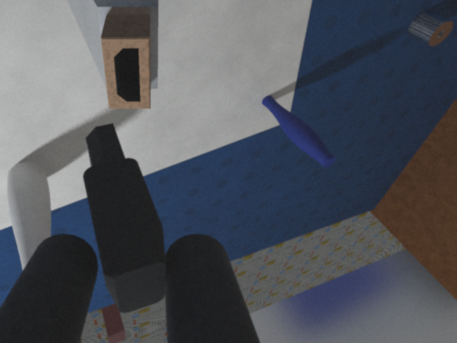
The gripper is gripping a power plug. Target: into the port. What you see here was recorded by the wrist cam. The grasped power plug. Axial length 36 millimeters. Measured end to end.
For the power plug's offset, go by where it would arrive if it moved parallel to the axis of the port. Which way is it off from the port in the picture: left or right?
Left
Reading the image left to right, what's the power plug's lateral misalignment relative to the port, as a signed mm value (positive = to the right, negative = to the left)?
-4 mm
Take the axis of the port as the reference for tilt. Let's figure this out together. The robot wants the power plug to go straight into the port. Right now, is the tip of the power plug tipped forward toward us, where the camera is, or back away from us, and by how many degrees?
Back away from us, 4 degrees.
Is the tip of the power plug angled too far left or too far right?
Too far left
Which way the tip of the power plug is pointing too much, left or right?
It points too much to the left.
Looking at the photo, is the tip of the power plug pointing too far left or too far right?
It's pointing too far left.
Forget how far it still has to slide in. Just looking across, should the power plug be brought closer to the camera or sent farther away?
closer
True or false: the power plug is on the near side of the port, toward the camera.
False
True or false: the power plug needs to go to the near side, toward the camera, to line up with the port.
True
